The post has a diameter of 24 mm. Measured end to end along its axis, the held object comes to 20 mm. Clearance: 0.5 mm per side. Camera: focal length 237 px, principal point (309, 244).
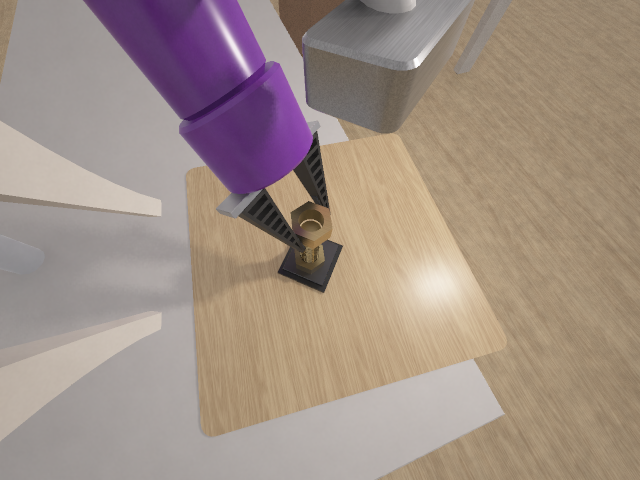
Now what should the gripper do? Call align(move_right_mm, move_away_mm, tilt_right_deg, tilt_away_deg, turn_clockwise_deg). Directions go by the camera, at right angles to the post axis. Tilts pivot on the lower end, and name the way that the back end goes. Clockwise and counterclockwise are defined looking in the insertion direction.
align(0.1, 0.1, 0, 0, 0)
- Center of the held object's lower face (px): (310, 229)
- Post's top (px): (310, 229)
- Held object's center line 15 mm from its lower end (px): (311, 222)
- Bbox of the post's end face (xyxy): [300, 220, 321, 239]
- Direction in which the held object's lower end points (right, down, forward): [-0.02, 0.39, 0.92]
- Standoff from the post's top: 0.2 mm
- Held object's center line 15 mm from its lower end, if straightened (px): (311, 222)
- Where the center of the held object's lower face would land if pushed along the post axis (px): (310, 229)
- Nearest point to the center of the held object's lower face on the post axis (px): (310, 229)
